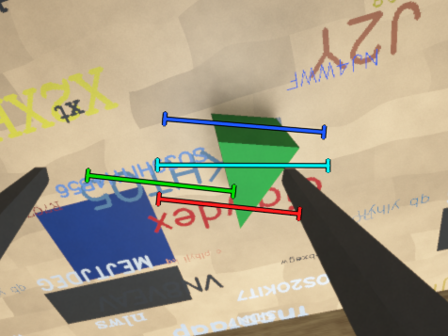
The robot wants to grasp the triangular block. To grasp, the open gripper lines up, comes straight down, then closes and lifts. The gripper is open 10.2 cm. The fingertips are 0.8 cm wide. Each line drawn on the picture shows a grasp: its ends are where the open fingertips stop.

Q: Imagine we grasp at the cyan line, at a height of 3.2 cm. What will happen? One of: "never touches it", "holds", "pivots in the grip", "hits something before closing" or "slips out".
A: holds
